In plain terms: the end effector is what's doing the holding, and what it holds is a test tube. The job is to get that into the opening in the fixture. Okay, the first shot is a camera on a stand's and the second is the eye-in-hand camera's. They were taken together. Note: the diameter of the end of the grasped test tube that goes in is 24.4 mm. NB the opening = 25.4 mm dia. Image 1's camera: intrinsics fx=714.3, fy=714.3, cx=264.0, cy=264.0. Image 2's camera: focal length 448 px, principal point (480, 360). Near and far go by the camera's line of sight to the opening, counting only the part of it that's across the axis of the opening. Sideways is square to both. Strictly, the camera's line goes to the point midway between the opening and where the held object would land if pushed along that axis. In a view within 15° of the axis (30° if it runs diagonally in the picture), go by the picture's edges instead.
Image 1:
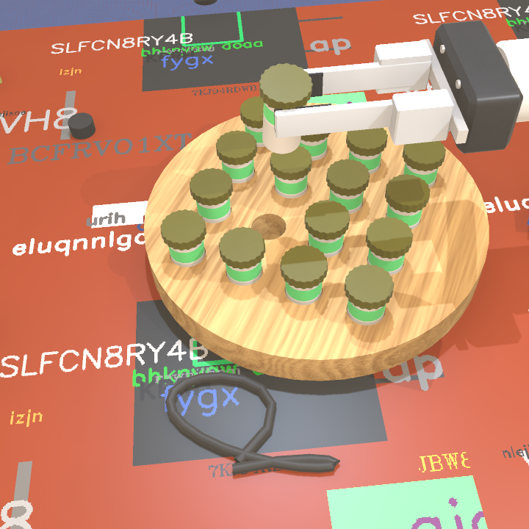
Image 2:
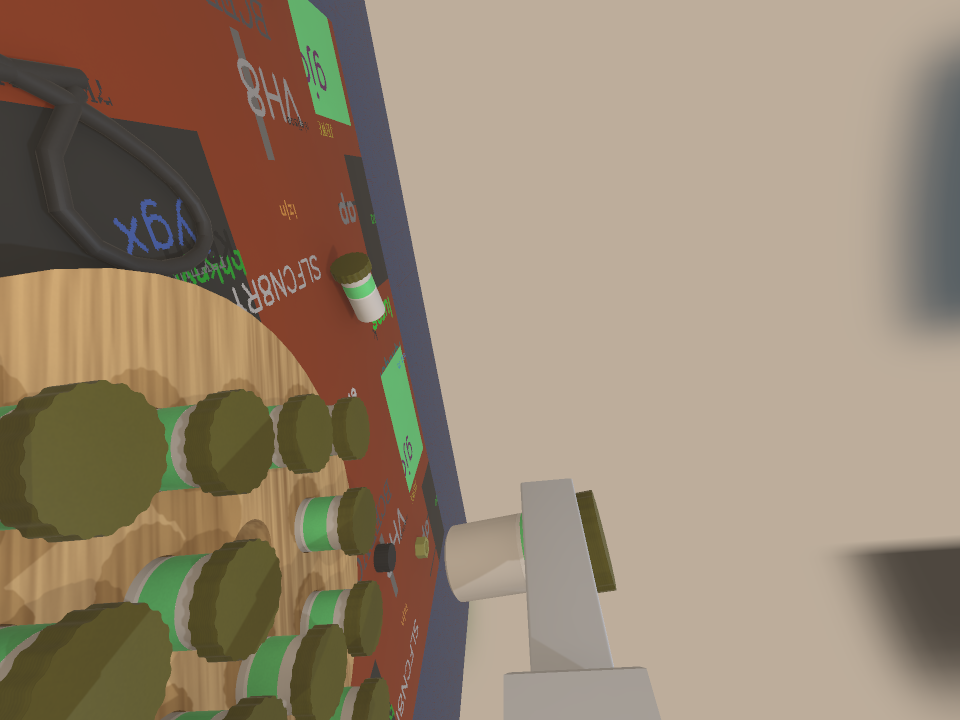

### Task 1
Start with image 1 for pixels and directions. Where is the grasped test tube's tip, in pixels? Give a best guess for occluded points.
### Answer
(281, 139)

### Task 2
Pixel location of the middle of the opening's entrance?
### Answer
(268, 226)

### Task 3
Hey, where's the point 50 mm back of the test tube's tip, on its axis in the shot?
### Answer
(285, 84)

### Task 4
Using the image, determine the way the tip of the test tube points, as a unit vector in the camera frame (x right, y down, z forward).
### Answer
[-0.03, 0.49, 0.87]

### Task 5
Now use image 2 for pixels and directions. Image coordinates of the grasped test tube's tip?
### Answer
(456, 562)

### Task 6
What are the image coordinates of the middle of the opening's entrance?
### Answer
(252, 553)

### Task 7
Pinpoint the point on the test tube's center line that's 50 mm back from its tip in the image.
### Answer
(600, 538)

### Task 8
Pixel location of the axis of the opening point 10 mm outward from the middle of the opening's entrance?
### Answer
(276, 552)

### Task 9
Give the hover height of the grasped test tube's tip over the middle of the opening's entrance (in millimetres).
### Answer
80.9 mm

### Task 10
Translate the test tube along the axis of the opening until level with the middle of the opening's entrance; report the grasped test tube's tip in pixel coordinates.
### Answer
(238, 578)

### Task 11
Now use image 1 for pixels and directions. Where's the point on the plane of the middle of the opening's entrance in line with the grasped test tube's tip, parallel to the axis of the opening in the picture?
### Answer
(282, 224)

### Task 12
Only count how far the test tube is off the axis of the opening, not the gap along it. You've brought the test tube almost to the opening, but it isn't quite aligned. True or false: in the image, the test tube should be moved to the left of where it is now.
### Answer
True

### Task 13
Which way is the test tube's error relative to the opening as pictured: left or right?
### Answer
Right

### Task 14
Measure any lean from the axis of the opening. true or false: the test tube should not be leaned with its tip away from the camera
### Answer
true

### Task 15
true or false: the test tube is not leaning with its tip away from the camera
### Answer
false

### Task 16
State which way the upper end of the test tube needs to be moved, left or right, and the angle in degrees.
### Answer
Left, 3 degrees

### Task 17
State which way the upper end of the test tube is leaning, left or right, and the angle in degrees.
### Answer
Right, 3 degrees

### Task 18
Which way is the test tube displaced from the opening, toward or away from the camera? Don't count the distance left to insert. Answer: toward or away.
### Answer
away

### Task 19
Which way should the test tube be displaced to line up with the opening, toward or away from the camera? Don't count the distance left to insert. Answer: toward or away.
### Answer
toward

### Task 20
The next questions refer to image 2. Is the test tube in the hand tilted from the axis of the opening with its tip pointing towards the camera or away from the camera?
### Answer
away

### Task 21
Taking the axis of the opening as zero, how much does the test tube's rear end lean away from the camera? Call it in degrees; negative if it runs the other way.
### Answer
-9
